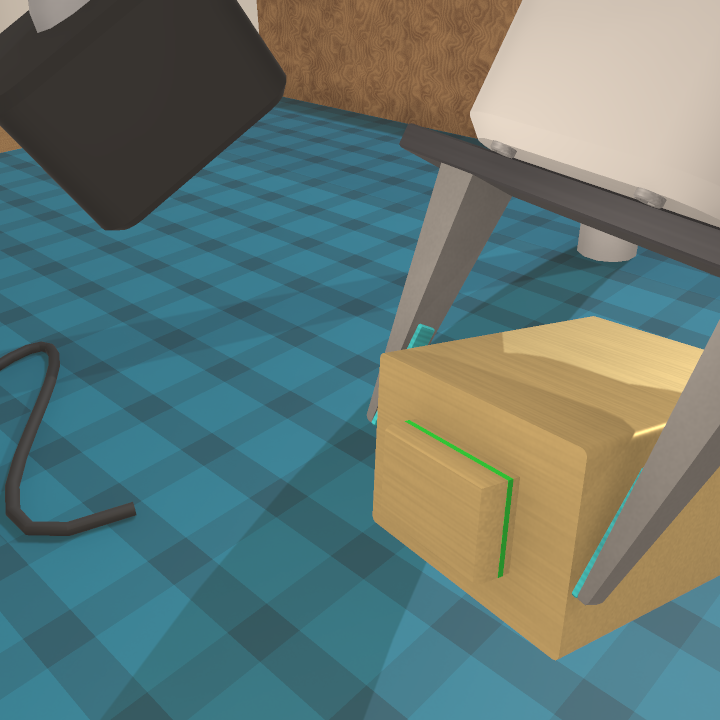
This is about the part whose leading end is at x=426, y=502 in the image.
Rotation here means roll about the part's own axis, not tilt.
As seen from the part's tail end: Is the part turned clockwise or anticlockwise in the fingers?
clockwise

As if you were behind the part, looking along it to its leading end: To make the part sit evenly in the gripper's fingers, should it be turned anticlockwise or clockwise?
anticlockwise

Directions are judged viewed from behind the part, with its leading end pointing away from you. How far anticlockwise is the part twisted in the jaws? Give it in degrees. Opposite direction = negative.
-8.3

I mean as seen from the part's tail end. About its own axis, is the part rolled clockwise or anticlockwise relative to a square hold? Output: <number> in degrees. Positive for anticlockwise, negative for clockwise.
-8.3
